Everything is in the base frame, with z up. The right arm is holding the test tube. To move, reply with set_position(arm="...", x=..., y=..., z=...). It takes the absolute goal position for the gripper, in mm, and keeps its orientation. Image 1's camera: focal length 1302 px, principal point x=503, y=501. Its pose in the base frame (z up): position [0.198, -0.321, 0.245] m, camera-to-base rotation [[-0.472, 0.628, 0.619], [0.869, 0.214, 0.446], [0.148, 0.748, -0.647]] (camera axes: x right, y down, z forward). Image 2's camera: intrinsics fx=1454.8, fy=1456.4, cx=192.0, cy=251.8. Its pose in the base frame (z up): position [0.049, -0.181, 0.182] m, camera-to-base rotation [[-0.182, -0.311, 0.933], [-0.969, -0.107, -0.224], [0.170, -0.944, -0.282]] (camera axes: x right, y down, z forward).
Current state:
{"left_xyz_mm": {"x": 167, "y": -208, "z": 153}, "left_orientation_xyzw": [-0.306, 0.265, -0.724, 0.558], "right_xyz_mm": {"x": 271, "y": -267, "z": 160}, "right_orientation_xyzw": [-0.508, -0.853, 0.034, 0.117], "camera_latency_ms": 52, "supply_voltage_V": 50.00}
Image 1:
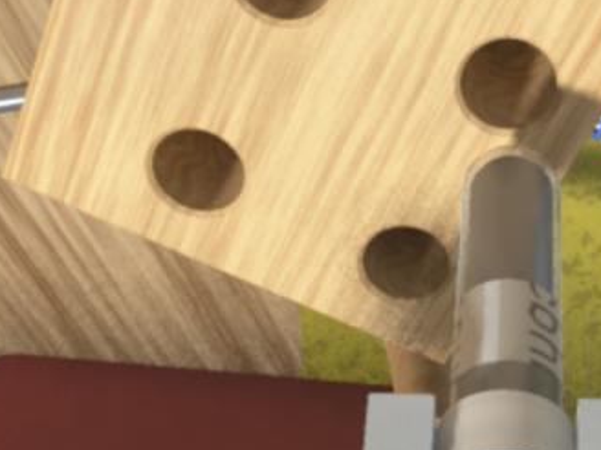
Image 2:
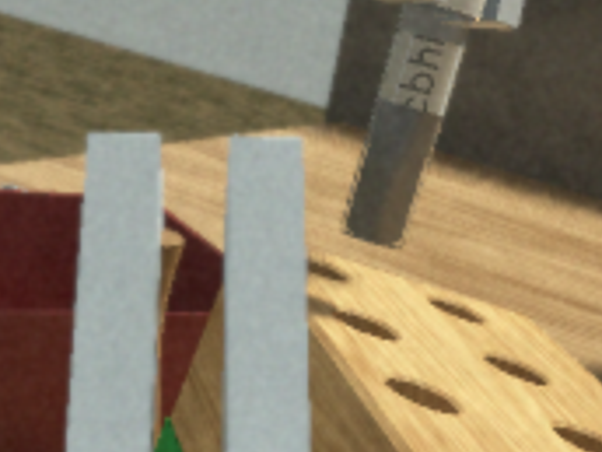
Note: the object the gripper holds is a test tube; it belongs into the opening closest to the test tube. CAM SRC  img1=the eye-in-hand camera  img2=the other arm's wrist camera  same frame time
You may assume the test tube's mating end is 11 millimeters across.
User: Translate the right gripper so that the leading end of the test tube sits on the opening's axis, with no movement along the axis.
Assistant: set_position(arm="right", x=267, y=-270, z=159)
